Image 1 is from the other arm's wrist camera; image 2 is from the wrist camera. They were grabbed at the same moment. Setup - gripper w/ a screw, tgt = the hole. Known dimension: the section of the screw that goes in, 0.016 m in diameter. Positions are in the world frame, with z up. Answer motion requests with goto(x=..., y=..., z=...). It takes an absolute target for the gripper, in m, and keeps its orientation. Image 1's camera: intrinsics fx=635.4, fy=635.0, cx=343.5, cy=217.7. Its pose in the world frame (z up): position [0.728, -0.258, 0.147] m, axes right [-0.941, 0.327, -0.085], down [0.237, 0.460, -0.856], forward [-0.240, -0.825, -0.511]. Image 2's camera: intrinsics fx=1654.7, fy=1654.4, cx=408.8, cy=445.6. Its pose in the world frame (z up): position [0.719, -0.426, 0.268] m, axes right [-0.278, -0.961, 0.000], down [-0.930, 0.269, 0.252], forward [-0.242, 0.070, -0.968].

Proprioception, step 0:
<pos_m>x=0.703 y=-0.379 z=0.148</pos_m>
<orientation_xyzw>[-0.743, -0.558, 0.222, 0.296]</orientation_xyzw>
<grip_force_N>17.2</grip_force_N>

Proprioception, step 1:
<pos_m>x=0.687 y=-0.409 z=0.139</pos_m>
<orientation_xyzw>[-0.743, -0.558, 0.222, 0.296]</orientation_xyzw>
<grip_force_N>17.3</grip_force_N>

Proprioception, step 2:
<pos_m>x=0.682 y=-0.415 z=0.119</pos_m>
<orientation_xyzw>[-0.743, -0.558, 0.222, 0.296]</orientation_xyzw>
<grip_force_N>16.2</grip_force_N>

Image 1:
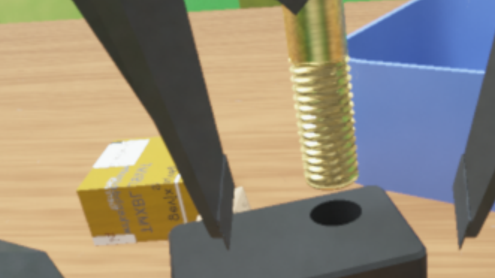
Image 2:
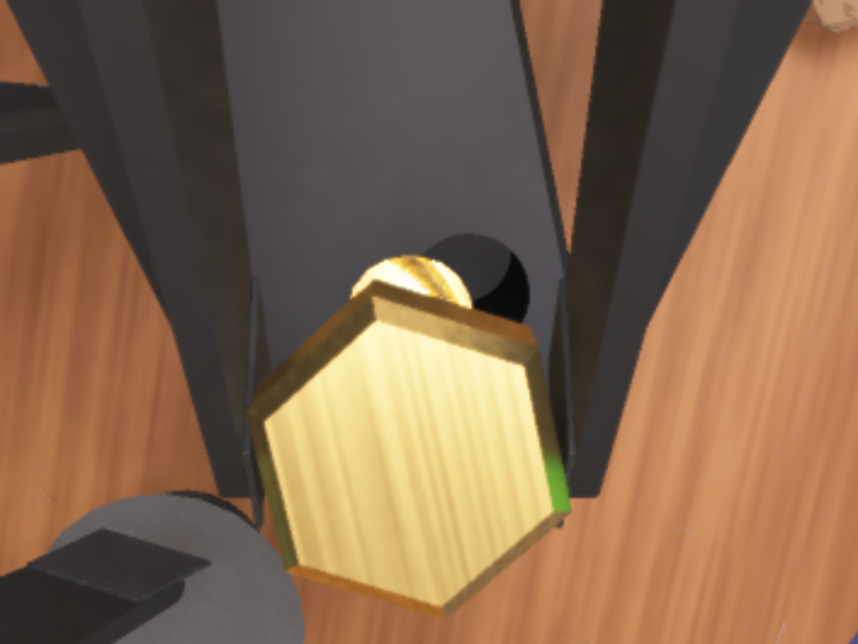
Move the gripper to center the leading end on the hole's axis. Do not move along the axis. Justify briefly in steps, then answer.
Now at x=0.682 y=-0.415 z=0.119
Move by x=-0.002 y=-0.008 z=0.000
x: 0.682 - 0.002 = 0.680
y: -0.415 - 0.008 = -0.423
z: 0.119 + 0.000 = 0.119
Answer: goto(x=0.680, y=-0.423, z=0.119)
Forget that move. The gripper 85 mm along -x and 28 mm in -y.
goto(x=0.597, y=-0.443, z=0.119)
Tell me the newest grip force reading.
16.2 N
